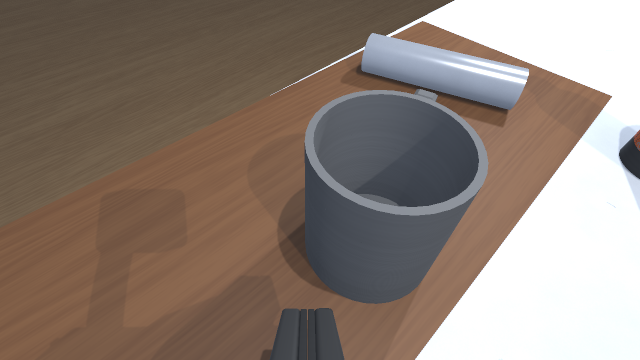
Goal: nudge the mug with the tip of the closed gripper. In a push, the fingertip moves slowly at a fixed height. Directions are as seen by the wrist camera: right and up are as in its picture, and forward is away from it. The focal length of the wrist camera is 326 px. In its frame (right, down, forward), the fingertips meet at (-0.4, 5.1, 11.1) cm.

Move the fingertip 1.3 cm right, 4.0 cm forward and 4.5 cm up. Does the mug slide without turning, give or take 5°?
No.
